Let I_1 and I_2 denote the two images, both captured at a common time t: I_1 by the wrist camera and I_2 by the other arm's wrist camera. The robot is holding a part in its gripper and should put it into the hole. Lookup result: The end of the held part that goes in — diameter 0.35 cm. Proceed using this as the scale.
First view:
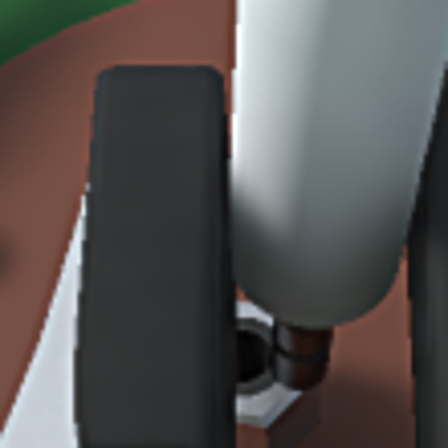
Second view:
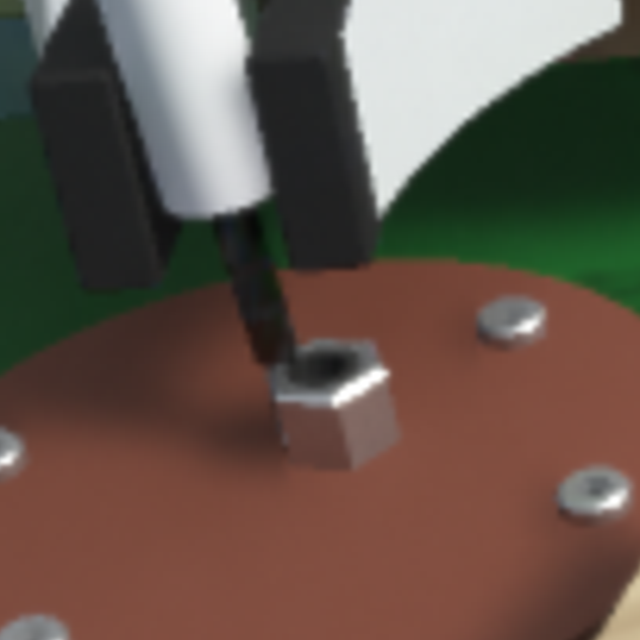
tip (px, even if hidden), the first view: (298, 367)
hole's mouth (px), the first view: (240, 356)
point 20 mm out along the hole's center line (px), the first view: (220, 149)
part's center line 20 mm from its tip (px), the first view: (322, 189)
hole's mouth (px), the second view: (324, 367)
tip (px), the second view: (279, 361)
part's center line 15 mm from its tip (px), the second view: (221, 175)
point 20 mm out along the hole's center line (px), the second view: (265, 123)
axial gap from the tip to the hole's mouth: 0.3 mm
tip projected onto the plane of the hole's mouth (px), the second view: (280, 364)
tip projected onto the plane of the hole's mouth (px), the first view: (298, 370)
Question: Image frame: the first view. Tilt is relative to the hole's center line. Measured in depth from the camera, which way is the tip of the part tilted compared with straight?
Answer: Away from the camera
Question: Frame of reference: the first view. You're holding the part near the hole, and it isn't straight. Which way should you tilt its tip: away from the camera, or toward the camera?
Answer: toward
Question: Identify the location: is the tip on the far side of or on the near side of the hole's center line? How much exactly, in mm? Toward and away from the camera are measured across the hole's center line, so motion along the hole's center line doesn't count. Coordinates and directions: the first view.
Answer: 1.2 mm to the near side
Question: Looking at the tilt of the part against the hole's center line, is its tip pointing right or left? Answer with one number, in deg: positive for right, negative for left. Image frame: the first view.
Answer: -4.3
